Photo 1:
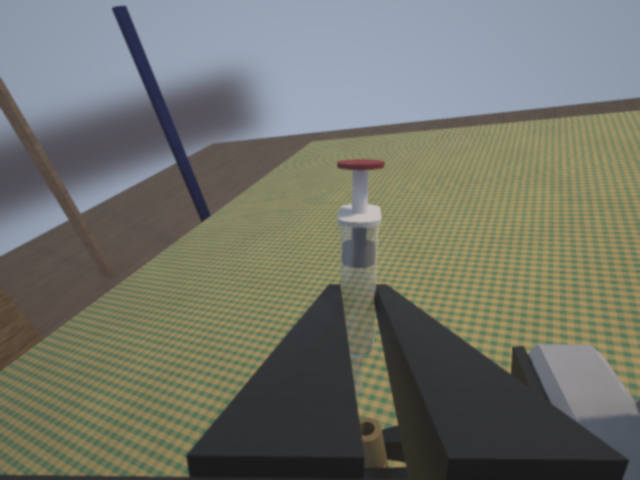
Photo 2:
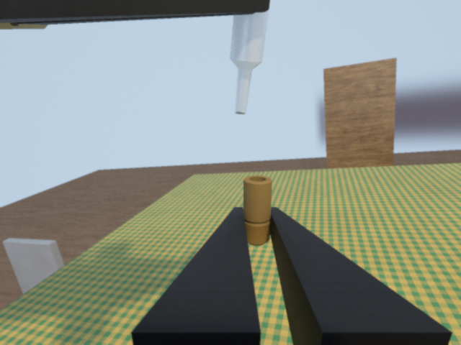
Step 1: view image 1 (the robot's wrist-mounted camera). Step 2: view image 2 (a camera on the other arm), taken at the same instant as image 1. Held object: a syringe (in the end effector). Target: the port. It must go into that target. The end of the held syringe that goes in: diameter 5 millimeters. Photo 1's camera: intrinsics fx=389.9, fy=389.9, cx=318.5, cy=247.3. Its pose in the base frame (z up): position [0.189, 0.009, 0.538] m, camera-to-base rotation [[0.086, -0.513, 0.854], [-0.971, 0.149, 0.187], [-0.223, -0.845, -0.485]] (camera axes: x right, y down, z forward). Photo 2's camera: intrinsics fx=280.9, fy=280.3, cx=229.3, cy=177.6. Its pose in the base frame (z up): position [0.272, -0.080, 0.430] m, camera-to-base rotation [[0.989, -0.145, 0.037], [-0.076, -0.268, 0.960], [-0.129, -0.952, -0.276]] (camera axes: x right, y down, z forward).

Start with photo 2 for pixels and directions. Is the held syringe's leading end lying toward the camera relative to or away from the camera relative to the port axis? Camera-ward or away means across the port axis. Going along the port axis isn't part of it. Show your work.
Photo 2: tip at [240, 113], port at [257, 179]
Photo 1: tip at [355, 391], port at [366, 428]
Let g be the gap along the axis, d the offset away from photo 2's camera, and s the offset to the right in photo 2
s ≈ -7.4 mm
In photo 2 it looks 25.2 mm out along the axis: 0.96 g + 0.28 d + 0.01 s = 25.2
In photo 1 it looks -1.0 mm across the axis (right is positive): -0.95 d + 0.31 s = -1.0
Solving: g = 26.7 mm, d = -1.4 mm
Final answer: toward

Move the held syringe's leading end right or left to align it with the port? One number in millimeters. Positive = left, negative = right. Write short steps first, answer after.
Tip at [240, 113], port at [257, 179]
Gap along the axis ≈ 26.8 mm
Pushed straight in, it lands at [239, 179]
Its miss has a component of 18.0 px left
Scale that way ≈ 2.43 px/mm
Offset = 18.0 / 2.43 = 7.4 mm
Final answer: -7.4

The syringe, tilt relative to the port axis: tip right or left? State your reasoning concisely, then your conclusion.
Tip at [240, 113]
30 mm back along its center line: [250, 24]
If it were straight, that would be at [240, 26]
The difference has a component of 9.5 px right
At about 2.9 px/mm, that's 9.5 / 2.9 = 3.3 mm
Its rear end leans asin(3.3 / 30) = 6° that way, so its tip points left
Final answer: left

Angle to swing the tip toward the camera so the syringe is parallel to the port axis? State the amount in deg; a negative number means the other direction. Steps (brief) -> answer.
Tip at [240, 113]
30 mm back along its center line: [250, 24]
If it were straight, that would be at [240, 26]
The difference has a component of 3.4 px toward the camera
At about 0.69 px/mm, that's 3.4 / 0.69 = 4.9 mm
Its rear end leans asin(4.9 / 30) = 9° that way, so its tip points away from the camera
Final answer: 9
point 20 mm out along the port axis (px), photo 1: [358, 390]
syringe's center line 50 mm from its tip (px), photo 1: [358, 260]
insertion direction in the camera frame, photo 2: [0.00, 0.96, 0.28]
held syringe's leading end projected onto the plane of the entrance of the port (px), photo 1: [367, 444]

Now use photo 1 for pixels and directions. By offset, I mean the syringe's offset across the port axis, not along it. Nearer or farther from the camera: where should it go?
farther

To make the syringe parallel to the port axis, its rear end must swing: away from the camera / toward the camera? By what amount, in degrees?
toward, 3 deg

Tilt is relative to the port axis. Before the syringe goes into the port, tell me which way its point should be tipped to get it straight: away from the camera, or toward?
Away
